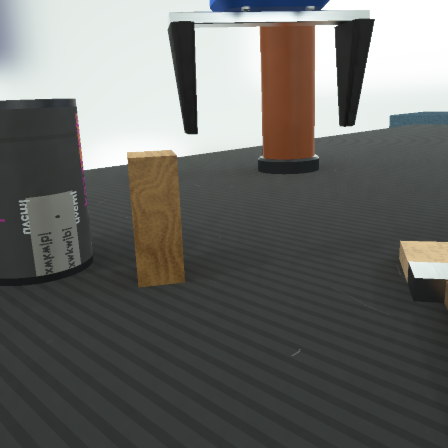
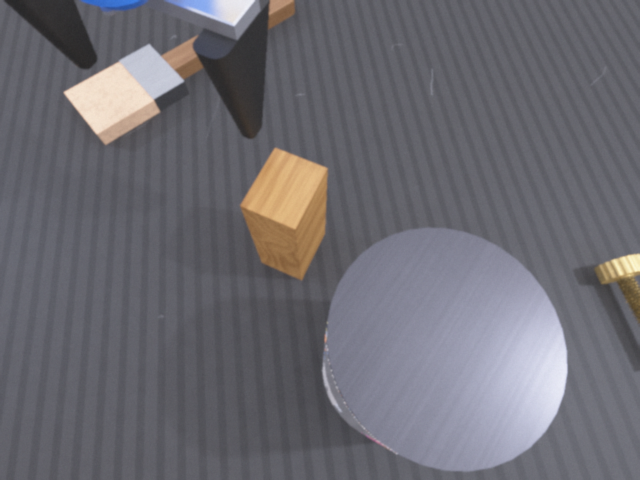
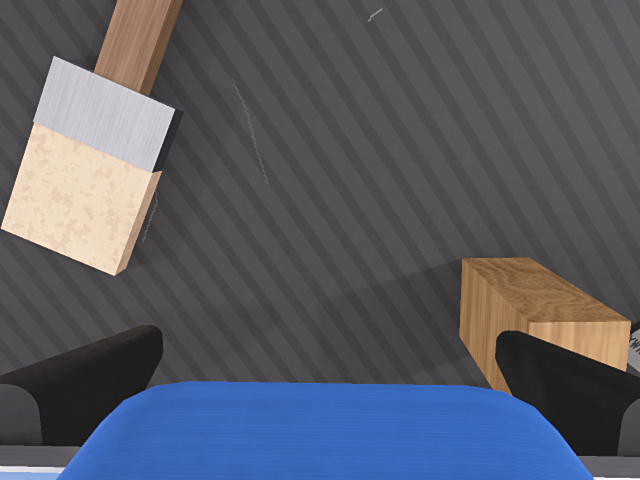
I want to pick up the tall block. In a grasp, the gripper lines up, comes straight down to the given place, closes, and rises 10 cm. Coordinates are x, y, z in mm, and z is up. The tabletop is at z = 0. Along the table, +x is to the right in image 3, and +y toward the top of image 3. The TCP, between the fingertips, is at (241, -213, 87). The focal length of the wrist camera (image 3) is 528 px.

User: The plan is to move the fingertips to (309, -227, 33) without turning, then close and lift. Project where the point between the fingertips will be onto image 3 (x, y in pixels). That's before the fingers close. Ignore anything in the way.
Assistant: (514, 323)

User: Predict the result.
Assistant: It's held firmly, and lifts cleanly.

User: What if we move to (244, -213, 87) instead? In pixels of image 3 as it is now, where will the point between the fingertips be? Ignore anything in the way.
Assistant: (339, 345)

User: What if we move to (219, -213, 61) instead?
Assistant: (258, 311)
